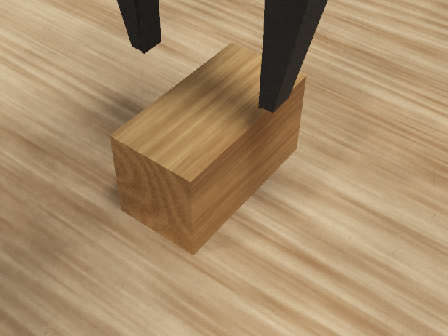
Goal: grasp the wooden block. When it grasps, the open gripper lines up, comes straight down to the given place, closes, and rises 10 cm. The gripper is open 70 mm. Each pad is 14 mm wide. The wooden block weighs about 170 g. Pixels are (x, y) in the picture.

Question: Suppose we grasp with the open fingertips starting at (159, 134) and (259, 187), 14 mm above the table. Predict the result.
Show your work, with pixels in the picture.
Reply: Way in: clear.
The fingers overlap it by 42 mm from their tips.
Width at the pads: 50 mm
Once gripped, the pads press on it head-on.
Weight: about 170 g
Center of mass: (213, 143), 2 mm horizontally from the middle of where it's gripped
The pads can hold that.
Answer: It's held firmly, and lifts cleanly.
